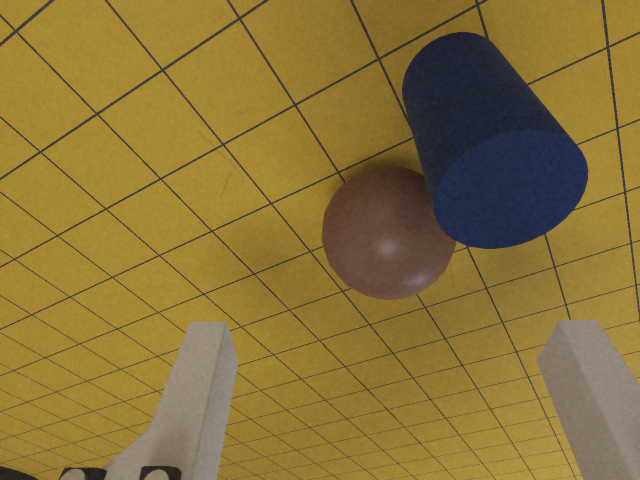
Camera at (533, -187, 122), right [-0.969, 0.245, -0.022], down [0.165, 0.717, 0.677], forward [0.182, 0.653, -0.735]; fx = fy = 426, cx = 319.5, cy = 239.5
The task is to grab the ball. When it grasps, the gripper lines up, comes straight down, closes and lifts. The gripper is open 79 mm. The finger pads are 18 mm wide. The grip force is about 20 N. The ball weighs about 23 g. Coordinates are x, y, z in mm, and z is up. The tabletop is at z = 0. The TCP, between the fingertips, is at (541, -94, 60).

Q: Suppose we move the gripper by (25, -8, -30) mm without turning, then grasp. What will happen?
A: A finger hits the ball on the way in.

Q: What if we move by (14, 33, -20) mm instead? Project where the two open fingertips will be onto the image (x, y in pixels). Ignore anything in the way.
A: (242, 351) and (472, 351)

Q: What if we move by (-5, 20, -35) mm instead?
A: (285, 287) and (517, 285)

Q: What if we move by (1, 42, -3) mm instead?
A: (279, 407) and (525, 408)

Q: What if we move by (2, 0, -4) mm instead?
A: (226, 331) and (531, 331)

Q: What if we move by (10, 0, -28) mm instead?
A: (219, 269) and (478, 267)

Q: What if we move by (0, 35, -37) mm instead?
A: (285, 309) and (499, 308)
